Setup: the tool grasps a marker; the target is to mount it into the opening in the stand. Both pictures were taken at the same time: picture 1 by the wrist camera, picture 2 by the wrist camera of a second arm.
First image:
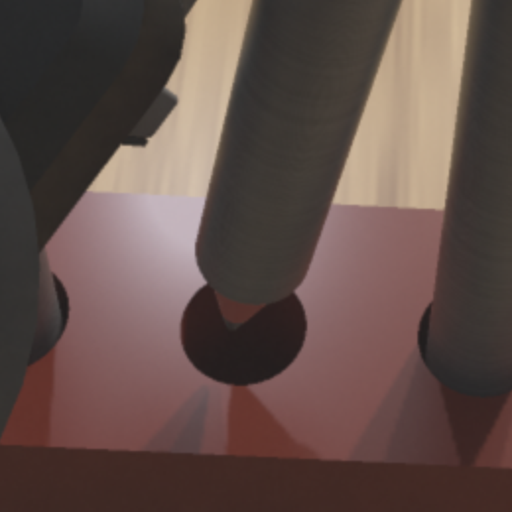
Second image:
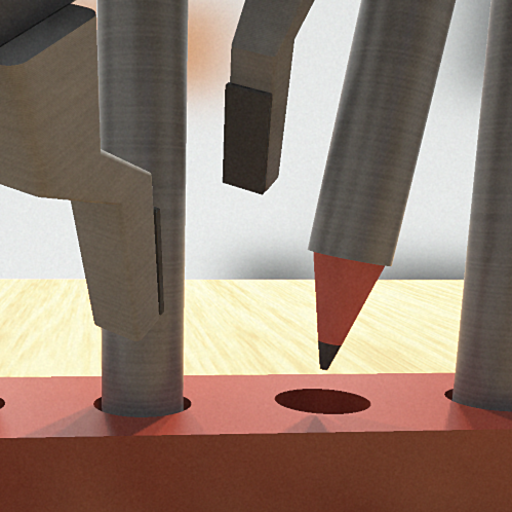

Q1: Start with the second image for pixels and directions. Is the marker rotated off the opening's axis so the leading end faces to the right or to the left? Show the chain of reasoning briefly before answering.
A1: Leading end at [323, 369]
50 mm back along its center line: [379, 126]
If it were straight, that would be at [337, 122]
The difference has a component of 42.0 px to the right
At about 5.16 px/mm, that's 42.0 / 5.16 = 8.1 mm
Its top leans asin(8.1 / 50) = 9° that way, so its leading end points to the left
Answer: left

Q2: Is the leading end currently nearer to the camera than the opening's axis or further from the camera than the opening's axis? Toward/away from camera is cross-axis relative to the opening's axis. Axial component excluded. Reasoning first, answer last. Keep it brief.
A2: The second image: leading end at [323, 369], opening at [322, 400]
The first image: leading end at [231, 325], opening at [243, 326]
Let g be the gap along the axis, d the offset away from the second image's camera, and s the offset to the right in the second image
s ≈ -0.1 mm
In the second image it looks 6.6 mm out along the axis: 0.97 g + 0.26 d = 6.6
In the first image it looks 0.4 mm out along the axis: 0.47 g + 0.8 d - 0.36 s = 0.4
Solving: g = 7.9 mm, d = -4.2 mm
Answer: nearer
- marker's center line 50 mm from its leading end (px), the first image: [280, 157]
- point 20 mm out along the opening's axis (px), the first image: [240, 264]
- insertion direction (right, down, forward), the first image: [-0.06, 0.67, 0.74]
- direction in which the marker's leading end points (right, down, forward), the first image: [-0.23, 0.64, 0.73]
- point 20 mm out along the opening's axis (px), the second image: [327, 310]
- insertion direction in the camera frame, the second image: [-0.02, 0.97, 0.23]
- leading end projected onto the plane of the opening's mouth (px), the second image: [321, 405]
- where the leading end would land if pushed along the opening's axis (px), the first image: [233, 349]

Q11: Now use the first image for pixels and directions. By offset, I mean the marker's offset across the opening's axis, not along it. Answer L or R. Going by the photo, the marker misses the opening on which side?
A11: L
